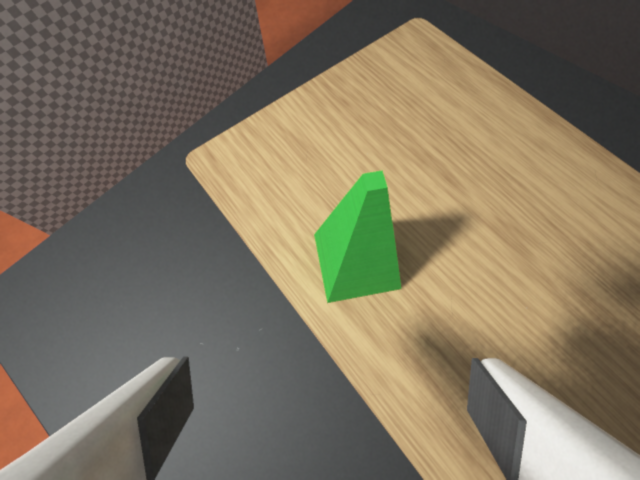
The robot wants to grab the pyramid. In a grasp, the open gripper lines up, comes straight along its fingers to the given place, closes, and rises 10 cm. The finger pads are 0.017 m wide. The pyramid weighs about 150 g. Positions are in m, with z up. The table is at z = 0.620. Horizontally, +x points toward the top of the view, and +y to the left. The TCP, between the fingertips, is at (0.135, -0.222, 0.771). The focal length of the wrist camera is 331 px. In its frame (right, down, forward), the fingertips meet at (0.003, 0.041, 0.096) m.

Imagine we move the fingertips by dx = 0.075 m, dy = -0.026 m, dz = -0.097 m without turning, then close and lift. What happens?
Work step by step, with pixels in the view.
Open fingertips: (305, 253) and (430, 252)
Their height above the table: 0.054 m
Way in: clear.
The fingers overlap it by 0.018 m from their tips.
Width at the pads: 0.037 m
Once gripped, the pads press on it about 15° from head-on.
Weight: about 150 g
Center of mass: (359, 244)
The pads can hold that.
Answer: It's held firmly, and lifts cleanly.

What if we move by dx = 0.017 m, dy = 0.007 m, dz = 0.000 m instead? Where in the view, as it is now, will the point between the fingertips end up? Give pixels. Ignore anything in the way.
(305, 324)

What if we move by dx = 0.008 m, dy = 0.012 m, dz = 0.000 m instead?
(287, 352)

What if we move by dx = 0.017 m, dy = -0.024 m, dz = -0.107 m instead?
(368, 349)
